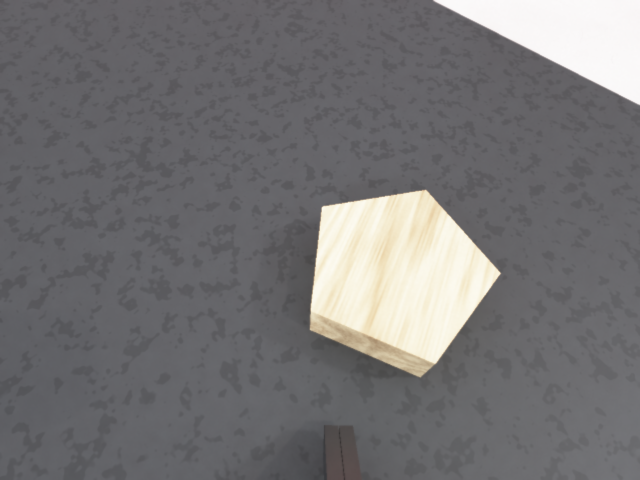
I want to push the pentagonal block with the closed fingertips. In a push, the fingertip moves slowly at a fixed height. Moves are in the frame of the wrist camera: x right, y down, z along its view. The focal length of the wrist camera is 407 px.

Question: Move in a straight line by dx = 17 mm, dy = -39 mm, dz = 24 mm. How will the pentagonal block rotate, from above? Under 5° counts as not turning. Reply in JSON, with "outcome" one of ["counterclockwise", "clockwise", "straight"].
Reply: {"outcome": "straight"}
